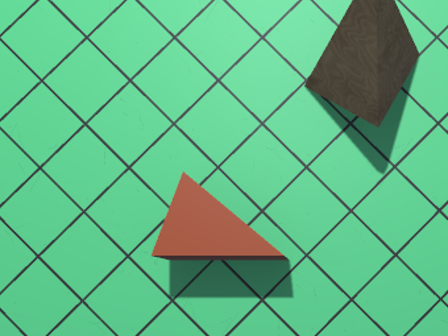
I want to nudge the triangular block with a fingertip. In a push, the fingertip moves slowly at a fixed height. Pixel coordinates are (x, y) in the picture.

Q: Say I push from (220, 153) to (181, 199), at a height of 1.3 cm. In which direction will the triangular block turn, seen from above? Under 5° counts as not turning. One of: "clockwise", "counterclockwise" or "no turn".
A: counterclockwise
